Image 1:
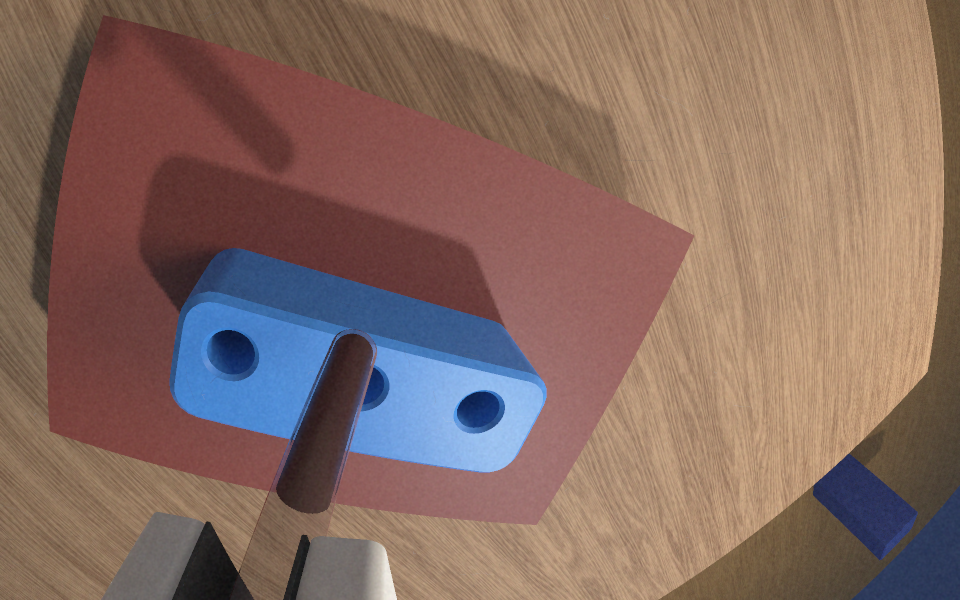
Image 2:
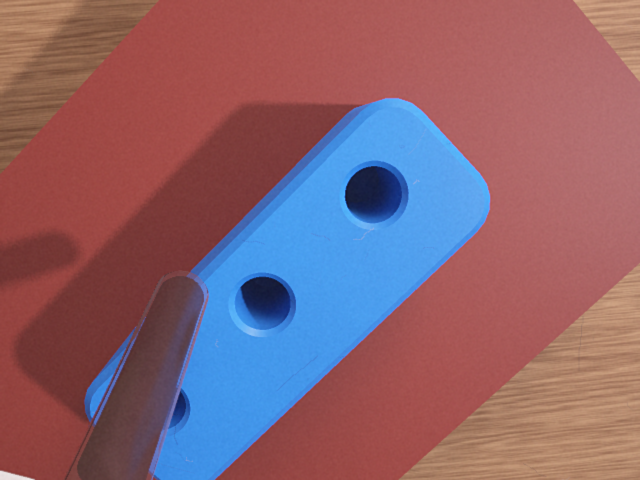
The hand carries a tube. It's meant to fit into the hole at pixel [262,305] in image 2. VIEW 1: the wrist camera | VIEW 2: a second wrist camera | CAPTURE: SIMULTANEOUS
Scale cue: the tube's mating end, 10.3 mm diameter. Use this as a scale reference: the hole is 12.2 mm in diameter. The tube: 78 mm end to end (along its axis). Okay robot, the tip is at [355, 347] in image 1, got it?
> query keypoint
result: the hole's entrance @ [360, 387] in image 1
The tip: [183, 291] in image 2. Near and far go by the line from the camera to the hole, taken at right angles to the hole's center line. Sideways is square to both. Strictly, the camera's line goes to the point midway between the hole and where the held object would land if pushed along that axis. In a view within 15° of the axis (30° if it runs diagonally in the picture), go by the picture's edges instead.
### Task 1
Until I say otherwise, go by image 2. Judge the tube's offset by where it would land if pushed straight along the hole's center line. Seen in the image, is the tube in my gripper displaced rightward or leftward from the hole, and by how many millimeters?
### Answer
Leftward, 16.1 mm
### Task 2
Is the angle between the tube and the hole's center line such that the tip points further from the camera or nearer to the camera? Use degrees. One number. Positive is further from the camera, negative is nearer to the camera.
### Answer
-15
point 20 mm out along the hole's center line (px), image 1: [367, 436]
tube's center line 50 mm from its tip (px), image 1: [291, 529]
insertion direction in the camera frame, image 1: [-0.27, -0.39, 0.88]
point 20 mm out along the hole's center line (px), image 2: [256, 340]
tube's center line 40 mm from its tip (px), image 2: [119, 452]
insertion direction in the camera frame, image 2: [-0.05, -0.20, 0.98]
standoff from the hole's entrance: 8.5 mm
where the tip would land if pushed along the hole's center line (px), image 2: [191, 279]
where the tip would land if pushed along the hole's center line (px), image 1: [353, 330]
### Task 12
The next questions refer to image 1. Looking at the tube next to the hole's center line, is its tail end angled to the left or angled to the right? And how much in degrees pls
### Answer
left, 15 degrees
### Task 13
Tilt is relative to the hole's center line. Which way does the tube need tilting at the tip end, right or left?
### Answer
Left
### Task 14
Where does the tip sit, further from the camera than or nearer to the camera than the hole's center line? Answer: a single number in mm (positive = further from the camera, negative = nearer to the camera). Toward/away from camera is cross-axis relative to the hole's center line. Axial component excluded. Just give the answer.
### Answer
-16.1
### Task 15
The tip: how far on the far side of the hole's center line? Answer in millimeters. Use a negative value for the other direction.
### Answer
-16.1
